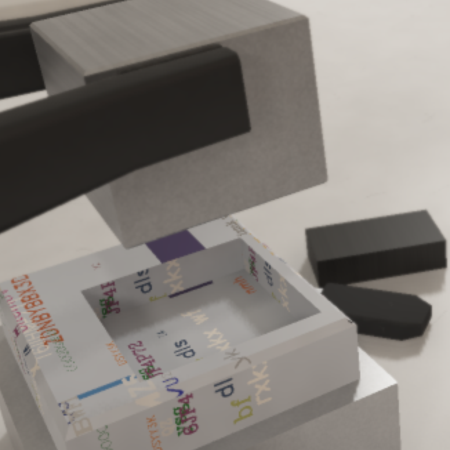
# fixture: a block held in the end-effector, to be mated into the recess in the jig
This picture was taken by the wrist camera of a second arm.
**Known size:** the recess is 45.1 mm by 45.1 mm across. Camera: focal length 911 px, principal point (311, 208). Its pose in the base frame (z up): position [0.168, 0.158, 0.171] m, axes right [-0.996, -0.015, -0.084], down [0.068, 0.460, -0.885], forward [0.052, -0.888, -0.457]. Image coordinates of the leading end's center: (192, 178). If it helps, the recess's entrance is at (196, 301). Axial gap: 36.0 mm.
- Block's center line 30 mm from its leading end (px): (166, 47)
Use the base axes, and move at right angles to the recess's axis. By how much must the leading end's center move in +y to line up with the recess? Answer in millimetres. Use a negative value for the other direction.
-6.6
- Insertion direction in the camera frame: [0.08, 0.89, 0.46]
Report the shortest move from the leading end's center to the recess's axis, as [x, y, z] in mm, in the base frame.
[5.1, -6.6, 0.0]
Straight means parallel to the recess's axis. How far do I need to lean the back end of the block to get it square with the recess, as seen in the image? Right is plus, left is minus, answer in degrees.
2°
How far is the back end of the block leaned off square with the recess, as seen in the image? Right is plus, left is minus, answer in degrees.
-2°
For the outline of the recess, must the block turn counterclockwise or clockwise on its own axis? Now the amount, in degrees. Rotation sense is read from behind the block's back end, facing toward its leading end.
Counterclockwise, 1°
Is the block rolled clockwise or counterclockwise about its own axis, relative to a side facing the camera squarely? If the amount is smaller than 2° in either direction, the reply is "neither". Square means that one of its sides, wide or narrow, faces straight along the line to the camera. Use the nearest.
Counterclockwise
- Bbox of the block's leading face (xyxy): [72, 124, 324, 249]
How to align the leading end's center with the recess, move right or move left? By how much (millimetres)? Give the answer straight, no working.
Left, 3.7 mm
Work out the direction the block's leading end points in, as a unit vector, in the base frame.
[-0.03, 0.00, -1.00]
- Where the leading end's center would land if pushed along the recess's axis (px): (214, 315)
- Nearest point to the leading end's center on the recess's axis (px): (173, 167)
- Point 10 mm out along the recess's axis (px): (190, 266)
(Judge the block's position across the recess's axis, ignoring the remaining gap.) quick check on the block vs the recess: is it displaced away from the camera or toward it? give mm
toward the camera, 7.6 mm
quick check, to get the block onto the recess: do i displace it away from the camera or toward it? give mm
away from the camera, 7.6 mm
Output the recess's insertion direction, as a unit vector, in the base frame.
[0.00, 0.00, -1.00]
